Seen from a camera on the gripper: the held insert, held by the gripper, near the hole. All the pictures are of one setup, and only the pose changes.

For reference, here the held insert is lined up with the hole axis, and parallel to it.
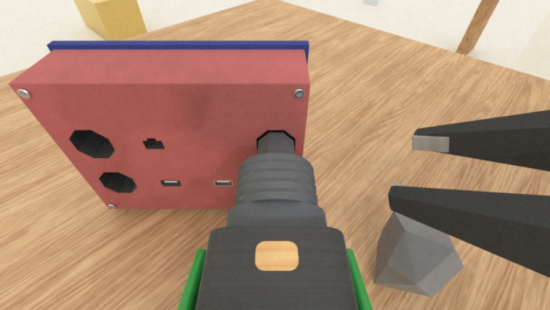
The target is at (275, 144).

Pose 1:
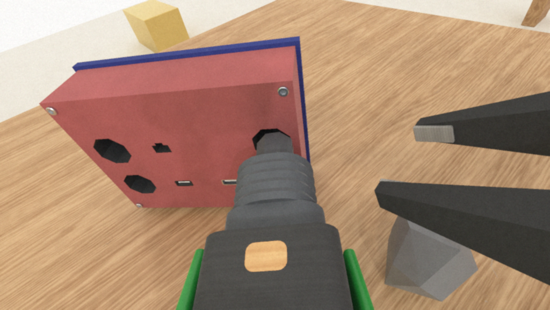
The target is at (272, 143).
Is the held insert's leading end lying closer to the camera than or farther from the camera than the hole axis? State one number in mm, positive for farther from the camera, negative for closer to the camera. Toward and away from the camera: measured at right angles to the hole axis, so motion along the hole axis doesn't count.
-1

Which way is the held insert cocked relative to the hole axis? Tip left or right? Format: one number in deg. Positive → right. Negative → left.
-5

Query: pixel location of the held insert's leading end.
(275, 145)

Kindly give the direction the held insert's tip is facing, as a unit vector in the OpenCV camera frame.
[0.00, -0.71, 0.70]

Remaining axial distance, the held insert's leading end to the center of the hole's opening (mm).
2 mm

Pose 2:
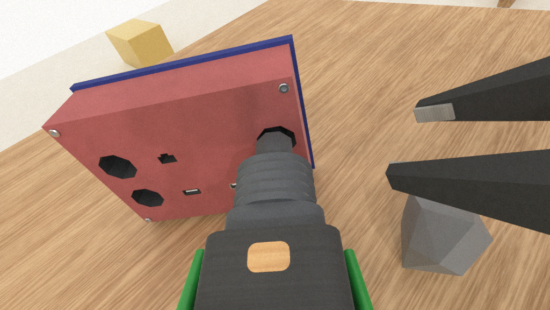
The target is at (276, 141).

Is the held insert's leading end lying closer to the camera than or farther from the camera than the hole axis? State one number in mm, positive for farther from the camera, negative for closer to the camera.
-2

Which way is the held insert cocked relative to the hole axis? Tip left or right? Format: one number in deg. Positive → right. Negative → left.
0

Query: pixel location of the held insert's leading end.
(274, 144)

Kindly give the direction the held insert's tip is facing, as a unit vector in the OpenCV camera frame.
[-0.01, -0.72, 0.70]

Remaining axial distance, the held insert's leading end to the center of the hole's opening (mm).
5 mm

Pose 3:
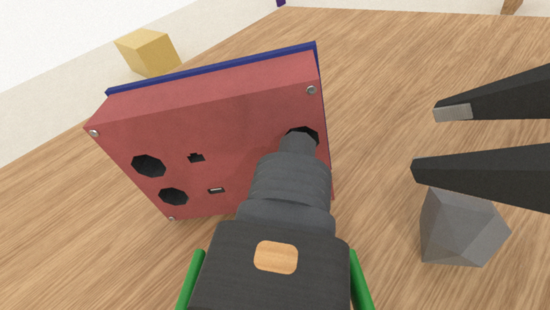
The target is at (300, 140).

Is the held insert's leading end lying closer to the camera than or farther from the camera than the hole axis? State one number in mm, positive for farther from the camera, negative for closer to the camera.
-10

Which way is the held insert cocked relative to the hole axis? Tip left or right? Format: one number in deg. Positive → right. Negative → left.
10

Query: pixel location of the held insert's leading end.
(298, 144)

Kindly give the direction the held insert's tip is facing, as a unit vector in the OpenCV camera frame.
[0.18, -0.72, 0.67]

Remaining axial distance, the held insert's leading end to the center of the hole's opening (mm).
14 mm

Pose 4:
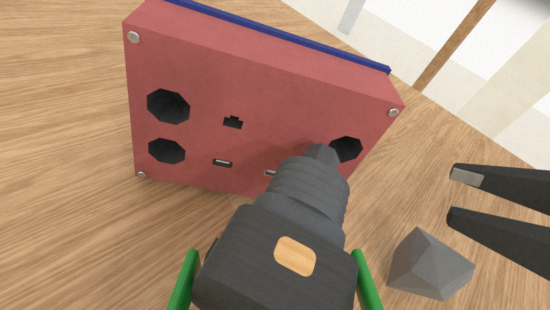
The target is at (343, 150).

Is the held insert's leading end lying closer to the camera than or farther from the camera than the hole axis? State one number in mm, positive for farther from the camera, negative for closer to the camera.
-12

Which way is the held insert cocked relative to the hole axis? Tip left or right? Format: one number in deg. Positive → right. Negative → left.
18

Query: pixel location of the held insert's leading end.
(321, 157)

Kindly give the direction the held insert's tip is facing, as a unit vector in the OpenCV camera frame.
[0.35, -0.61, 0.71]

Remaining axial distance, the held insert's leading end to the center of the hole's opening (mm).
13 mm

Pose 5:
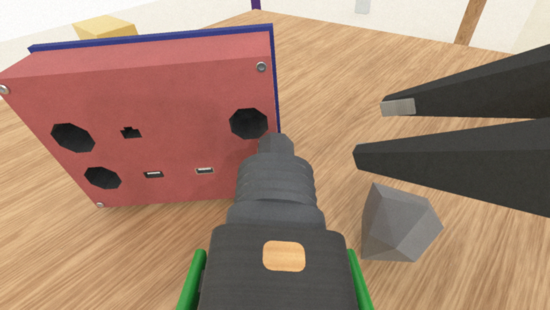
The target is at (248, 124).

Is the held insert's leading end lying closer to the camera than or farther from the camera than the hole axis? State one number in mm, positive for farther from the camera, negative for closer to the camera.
7

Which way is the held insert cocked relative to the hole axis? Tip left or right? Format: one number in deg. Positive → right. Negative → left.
2

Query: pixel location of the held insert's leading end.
(275, 145)

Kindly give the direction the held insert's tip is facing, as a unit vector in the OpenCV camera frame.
[0.00, -0.71, 0.70]

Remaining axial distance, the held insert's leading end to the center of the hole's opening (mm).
13 mm

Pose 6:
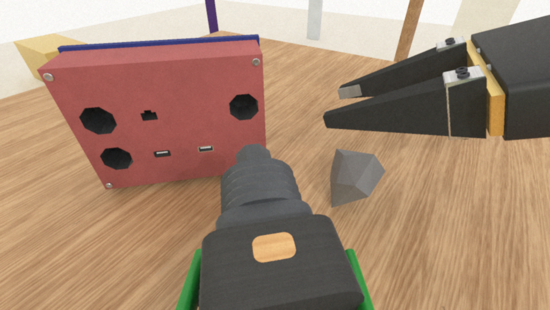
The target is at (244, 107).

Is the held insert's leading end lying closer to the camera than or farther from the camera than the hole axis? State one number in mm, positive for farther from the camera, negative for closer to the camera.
0

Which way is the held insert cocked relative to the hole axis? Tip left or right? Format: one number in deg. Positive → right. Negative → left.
0

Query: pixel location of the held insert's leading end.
(253, 156)

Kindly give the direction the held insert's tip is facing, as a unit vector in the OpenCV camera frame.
[-0.18, -0.61, 0.77]

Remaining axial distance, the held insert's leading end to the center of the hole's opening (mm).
70 mm

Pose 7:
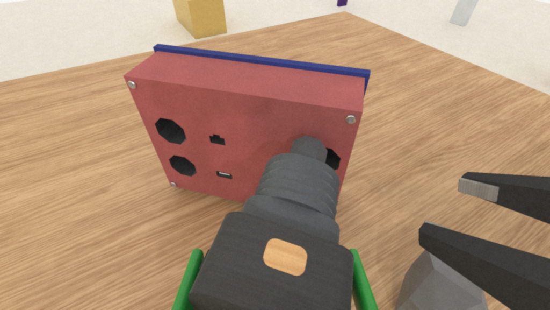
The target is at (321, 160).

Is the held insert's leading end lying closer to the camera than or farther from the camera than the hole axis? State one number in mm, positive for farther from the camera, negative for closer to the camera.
-16

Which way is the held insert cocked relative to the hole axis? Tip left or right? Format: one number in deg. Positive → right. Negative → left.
0

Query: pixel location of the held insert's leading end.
(308, 149)

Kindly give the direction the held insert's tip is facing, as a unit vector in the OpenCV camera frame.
[0.26, -0.68, 0.69]

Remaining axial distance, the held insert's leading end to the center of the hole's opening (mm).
8 mm
